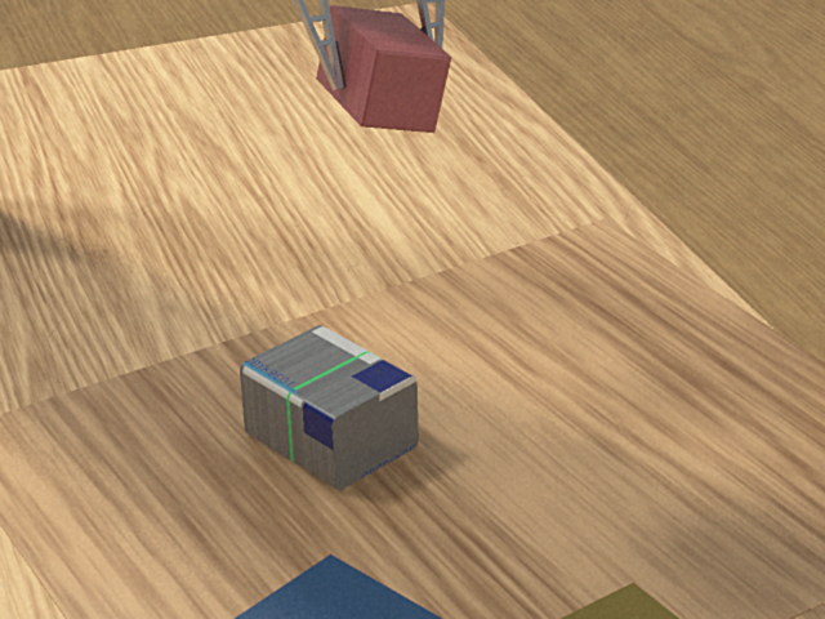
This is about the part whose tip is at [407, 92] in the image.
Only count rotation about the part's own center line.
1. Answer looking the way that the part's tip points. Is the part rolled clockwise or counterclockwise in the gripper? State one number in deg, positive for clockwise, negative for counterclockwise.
-15

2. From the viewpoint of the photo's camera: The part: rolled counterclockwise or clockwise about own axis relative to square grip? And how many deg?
Clockwise, 15°

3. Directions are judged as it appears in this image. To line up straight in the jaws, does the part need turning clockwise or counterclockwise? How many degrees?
Counterclockwise, 15°
